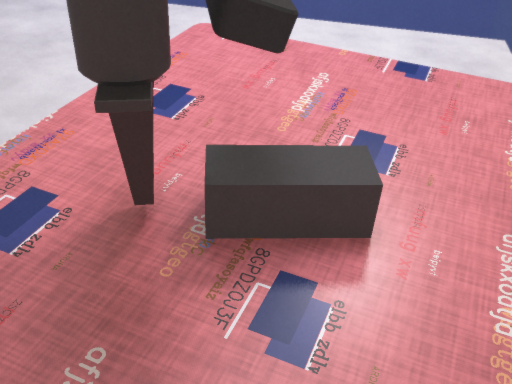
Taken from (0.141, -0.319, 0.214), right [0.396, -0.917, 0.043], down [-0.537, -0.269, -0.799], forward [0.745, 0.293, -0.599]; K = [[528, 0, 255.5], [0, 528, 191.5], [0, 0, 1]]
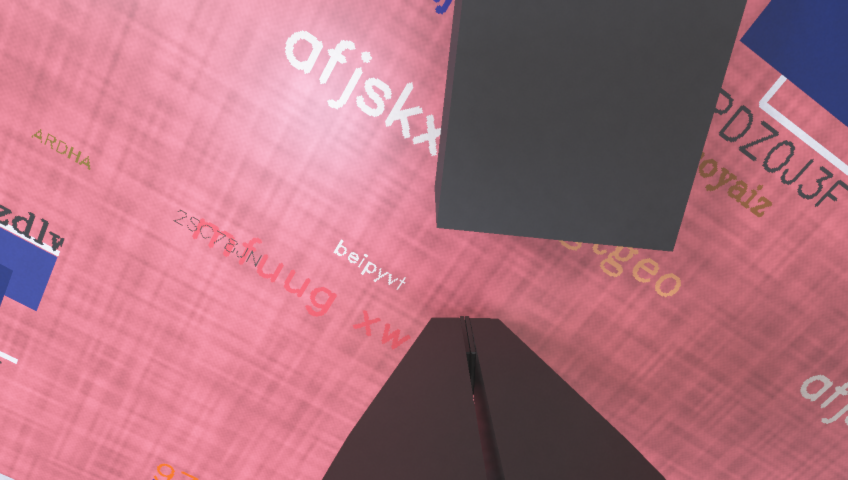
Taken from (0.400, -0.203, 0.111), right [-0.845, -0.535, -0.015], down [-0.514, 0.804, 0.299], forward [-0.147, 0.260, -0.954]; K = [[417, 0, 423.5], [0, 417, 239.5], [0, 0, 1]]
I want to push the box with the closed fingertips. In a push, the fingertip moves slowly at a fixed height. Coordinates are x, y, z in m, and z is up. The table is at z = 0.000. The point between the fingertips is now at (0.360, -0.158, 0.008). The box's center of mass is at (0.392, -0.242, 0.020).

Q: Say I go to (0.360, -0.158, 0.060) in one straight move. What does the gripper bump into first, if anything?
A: Nothing
